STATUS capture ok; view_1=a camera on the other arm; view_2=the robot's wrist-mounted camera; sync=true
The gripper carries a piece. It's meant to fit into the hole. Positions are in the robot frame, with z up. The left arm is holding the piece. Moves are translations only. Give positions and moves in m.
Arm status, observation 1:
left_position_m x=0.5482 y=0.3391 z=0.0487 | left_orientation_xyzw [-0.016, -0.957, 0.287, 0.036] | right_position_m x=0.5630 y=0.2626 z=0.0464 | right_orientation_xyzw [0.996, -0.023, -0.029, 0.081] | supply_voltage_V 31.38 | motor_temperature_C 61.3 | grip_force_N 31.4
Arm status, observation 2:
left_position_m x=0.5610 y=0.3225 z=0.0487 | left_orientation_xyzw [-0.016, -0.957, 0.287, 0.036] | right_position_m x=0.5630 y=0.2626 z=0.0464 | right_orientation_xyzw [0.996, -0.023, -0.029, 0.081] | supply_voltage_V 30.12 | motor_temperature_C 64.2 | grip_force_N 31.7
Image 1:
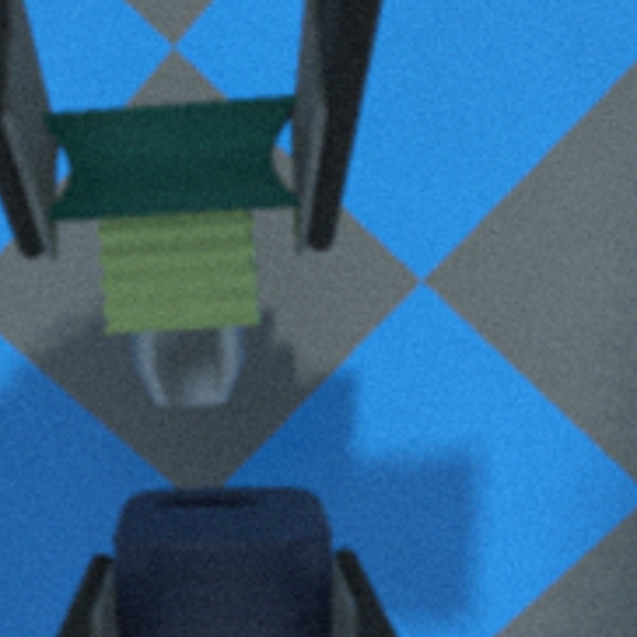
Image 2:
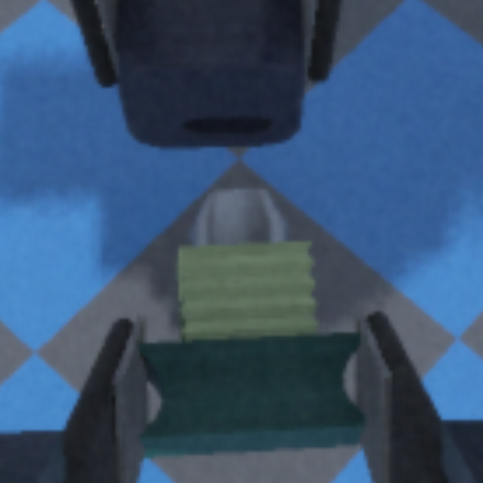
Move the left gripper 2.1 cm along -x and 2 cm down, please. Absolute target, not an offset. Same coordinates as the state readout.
x=0.5400 y=0.3225 z=0.0287
